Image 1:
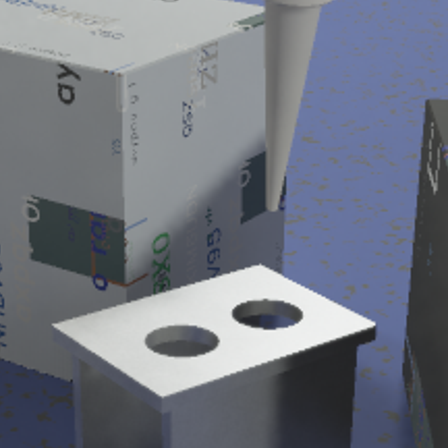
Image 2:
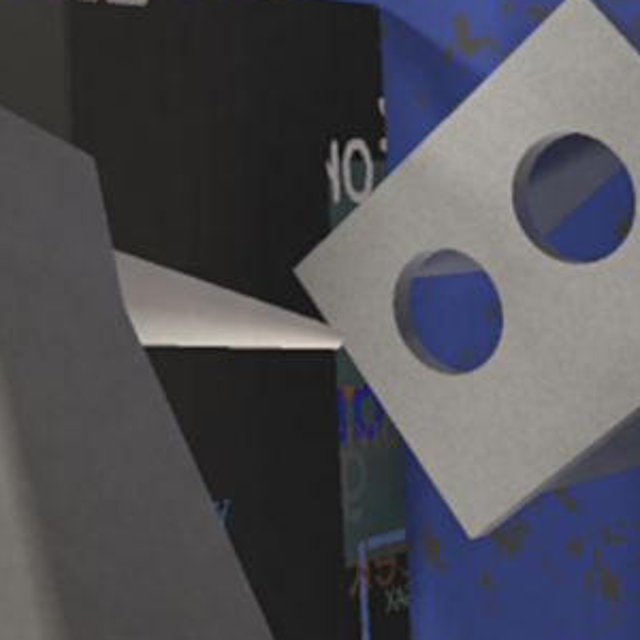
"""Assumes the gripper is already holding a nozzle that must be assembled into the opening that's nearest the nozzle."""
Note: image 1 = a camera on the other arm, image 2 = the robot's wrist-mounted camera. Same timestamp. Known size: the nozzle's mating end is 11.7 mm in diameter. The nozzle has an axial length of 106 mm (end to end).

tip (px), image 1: (272, 208)
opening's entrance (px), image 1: (267, 314)
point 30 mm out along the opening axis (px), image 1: (271, 185)
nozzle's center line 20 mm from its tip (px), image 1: (280, 124)
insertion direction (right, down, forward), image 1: [-0.03, 0.86, 0.52]
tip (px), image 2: (335, 338)
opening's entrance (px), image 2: (446, 310)
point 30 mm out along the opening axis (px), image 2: (308, 327)
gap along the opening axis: 24.2 mm
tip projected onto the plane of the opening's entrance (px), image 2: (445, 324)
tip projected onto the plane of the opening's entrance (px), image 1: (268, 310)
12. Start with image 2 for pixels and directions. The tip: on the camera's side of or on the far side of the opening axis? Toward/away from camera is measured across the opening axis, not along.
far side
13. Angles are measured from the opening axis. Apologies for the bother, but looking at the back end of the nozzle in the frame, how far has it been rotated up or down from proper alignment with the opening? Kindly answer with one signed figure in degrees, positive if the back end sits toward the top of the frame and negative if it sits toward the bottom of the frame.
+10.8°
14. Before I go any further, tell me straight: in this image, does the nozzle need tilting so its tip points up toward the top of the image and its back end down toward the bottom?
Yes
